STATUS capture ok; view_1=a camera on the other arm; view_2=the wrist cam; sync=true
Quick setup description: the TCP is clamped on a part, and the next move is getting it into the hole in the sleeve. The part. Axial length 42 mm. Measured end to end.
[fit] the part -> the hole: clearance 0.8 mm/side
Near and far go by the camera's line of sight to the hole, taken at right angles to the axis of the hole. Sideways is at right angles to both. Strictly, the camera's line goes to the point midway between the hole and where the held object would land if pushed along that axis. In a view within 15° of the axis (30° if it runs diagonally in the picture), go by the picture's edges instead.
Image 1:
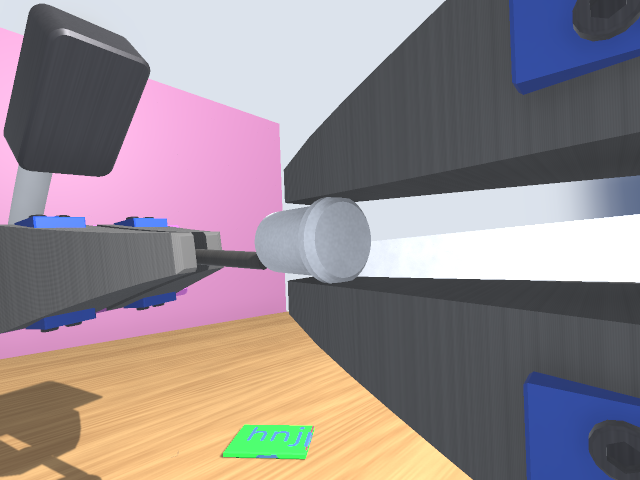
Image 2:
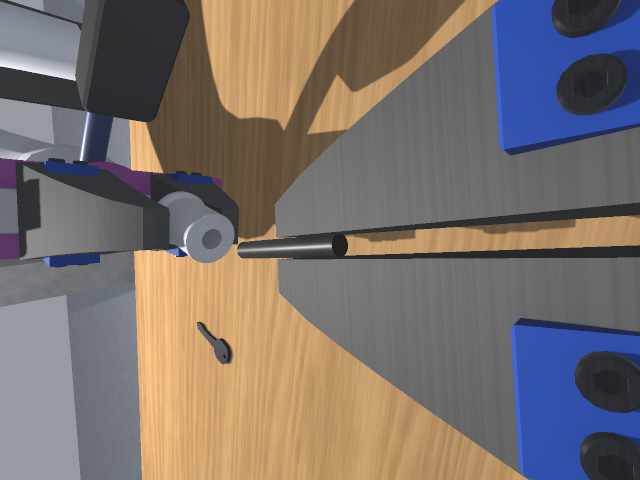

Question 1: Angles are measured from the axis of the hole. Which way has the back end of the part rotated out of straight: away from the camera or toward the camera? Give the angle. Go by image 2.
Toward the camera, 14.5°

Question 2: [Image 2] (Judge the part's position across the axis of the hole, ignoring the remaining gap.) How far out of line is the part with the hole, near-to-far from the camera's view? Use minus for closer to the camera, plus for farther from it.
+5.0 mm

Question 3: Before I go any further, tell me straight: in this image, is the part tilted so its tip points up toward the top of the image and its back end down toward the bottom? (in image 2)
No
